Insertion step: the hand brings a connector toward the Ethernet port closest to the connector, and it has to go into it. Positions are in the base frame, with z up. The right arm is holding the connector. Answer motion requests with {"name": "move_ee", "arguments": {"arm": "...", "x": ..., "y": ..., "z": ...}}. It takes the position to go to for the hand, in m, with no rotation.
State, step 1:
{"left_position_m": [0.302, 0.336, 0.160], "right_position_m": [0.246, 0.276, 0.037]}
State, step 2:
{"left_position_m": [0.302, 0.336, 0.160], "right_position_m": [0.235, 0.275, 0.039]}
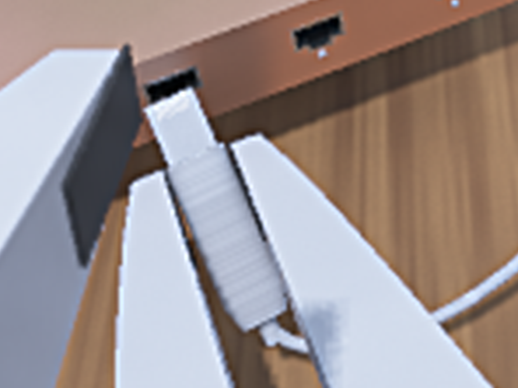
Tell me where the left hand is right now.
[0.302, 0.336, 0.160]
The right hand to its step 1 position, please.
{"name": "move_ee", "arguments": {"arm": "right", "x": 0.246, "y": 0.276, "z": 0.037}}
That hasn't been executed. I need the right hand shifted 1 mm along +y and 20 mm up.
{"name": "move_ee", "arguments": {"arm": "right", "x": 0.235, "y": 0.276, "z": 0.059}}
